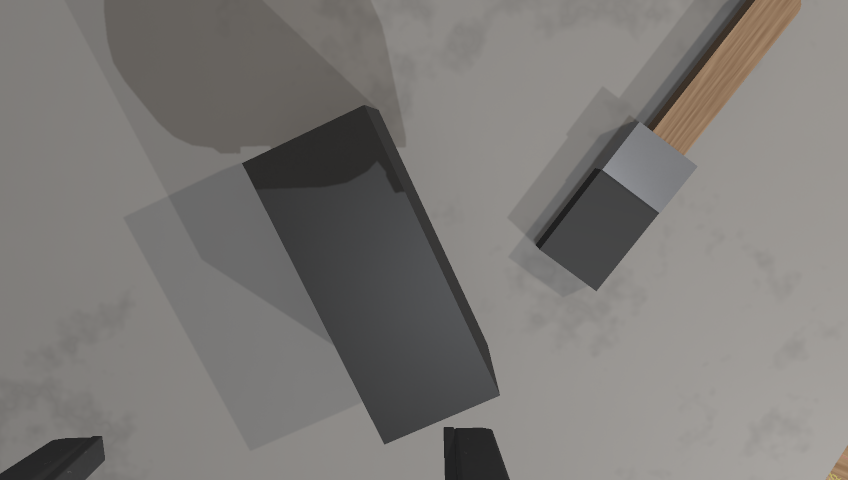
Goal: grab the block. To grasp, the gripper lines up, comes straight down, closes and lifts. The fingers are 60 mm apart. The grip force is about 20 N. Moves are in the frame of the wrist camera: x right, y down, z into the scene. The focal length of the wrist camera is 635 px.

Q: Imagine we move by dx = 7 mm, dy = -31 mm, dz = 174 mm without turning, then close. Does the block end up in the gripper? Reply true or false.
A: true

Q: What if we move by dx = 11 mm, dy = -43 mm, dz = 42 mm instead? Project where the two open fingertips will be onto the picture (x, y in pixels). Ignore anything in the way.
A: [235, 212] and [481, 204]

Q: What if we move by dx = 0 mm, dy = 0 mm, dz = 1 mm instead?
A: [107, 445] and [443, 436]

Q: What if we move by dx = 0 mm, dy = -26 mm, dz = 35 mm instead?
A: [181, 286] and [438, 278]

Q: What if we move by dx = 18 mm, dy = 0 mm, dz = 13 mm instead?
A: [229, 425] and [533, 417]

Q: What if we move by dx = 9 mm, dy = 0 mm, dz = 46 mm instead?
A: [233, 386] and [473, 380]

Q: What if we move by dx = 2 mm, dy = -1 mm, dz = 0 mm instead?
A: [118, 441] and [457, 433]
